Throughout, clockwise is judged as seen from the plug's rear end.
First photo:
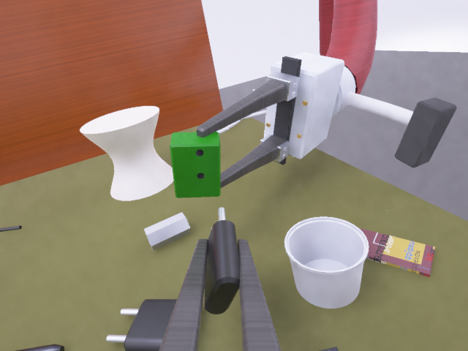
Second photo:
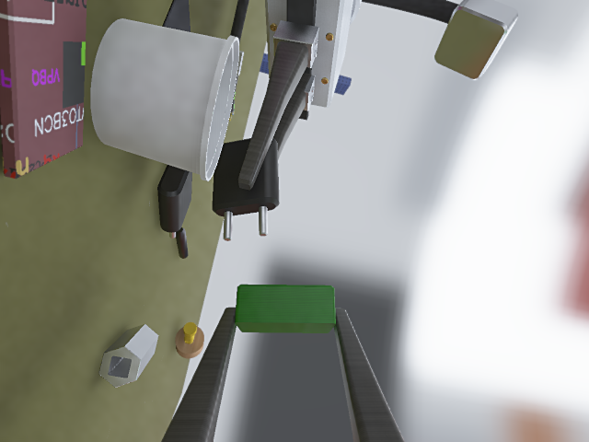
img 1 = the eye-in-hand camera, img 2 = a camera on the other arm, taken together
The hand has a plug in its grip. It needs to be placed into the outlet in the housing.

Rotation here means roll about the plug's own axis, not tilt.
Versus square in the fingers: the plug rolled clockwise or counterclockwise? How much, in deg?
clockwise, 14°
